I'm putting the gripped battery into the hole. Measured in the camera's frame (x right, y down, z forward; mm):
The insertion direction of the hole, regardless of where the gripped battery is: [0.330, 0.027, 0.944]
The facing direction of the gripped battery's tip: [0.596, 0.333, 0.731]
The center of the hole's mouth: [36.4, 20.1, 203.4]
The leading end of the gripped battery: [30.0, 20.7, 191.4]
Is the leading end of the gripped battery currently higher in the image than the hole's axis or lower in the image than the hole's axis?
Lower

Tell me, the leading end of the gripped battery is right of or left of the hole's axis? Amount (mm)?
Left, 2.0 mm

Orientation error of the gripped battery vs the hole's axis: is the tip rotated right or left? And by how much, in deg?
Right, 19°

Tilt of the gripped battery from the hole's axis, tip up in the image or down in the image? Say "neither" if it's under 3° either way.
Down
